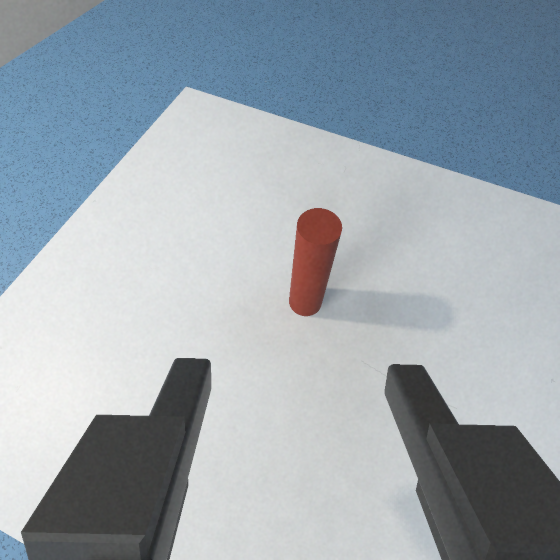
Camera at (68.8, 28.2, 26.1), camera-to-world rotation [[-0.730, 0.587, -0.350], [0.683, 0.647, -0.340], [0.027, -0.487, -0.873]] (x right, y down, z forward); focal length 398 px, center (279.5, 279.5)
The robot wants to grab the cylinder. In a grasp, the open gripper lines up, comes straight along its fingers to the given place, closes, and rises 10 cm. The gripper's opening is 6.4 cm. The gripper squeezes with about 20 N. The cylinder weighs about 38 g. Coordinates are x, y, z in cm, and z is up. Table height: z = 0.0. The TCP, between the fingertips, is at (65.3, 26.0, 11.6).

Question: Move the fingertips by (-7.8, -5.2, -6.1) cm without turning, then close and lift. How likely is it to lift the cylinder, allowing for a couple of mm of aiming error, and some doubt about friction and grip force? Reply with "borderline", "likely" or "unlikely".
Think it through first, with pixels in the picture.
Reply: Open fingertips: (270, 255) and (374, 259)
Their height above the table: 5.5 cm
Way in: clear.
The fingers overlap it by 2.6 cm from their tips.
Width at the pads: 2.4 cm
Once gripped, the pads press on it about 5° from head-on.
Weight: about 38 g
Center of mass: (311, 269)
The pads can hold that.
Answer: likely

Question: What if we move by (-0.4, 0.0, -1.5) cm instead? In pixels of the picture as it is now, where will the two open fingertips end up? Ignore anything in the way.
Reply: (223, 378) and (381, 383)

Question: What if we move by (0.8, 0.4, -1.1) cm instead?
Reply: (205, 403) and (373, 407)

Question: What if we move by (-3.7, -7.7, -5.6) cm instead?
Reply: (191, 263) and (299, 267)

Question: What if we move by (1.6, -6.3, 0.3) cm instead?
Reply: (81, 285) and (241, 290)

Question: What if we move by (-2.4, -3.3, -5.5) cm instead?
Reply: (221, 328) and (340, 331)

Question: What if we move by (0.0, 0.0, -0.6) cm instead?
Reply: (213, 378) and (381, 383)

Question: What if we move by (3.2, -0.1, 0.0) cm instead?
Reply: (135, 436) and (323, 441)

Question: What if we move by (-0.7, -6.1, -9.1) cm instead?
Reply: (177, 337) and (279, 340)
